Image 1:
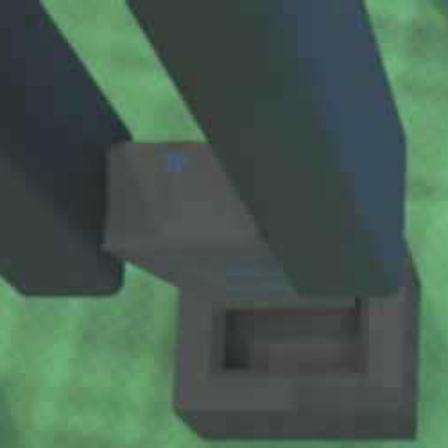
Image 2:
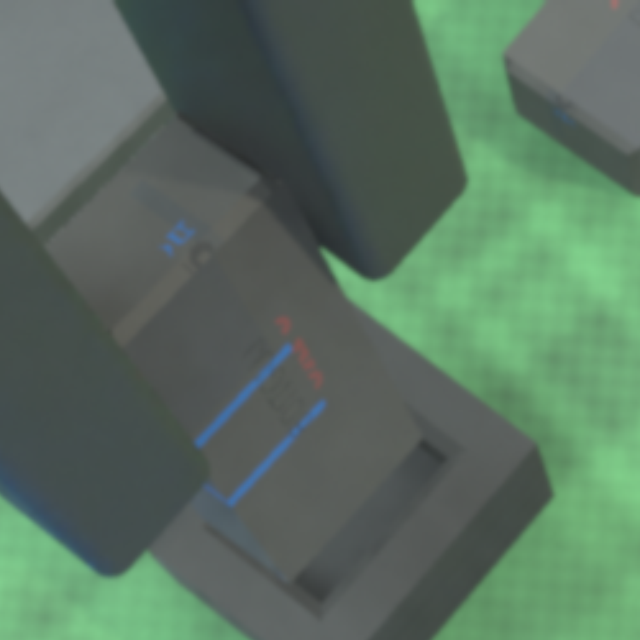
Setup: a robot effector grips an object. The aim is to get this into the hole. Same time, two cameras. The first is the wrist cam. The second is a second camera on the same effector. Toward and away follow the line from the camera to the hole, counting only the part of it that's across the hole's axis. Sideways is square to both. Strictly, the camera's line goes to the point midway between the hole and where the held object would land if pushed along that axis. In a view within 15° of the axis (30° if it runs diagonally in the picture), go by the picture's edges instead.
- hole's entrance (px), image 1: (290, 324)
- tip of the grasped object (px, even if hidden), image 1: (288, 266)
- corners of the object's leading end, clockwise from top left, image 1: (227, 231), (348, 229), (348, 301), (227, 303)
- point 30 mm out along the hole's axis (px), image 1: (231, 232)
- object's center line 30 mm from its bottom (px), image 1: (206, 209)
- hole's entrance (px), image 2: (334, 488)
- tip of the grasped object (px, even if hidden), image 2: (315, 482)
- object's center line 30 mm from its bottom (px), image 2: (183, 282)
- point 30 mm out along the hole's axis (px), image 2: (253, 359)
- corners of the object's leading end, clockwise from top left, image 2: (338, 392), (411, 444), (292, 575), (219, 520)
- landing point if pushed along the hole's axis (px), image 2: (344, 527)
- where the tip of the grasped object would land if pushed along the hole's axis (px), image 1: (308, 301)
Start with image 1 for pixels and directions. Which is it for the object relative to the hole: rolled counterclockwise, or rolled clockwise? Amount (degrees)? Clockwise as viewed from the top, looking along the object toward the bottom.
0°
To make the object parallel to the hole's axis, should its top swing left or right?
right
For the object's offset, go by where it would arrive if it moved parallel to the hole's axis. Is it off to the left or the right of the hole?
right
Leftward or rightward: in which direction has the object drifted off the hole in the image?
Rightward
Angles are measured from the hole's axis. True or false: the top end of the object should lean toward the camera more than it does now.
False
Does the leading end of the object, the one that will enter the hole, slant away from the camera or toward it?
away
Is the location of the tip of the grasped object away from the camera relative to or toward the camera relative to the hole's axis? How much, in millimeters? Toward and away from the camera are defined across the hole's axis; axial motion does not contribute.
away, 1.4 mm
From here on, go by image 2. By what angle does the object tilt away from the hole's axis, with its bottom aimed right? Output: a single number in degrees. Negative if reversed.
+6
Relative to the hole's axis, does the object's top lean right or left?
left
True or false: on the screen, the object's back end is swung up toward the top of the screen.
True
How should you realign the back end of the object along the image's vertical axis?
Tilt it down
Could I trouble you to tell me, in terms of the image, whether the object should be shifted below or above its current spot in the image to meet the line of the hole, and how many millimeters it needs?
Above, 3.6 mm
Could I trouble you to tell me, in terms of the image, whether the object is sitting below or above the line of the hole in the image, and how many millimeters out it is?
Below, 3.6 mm
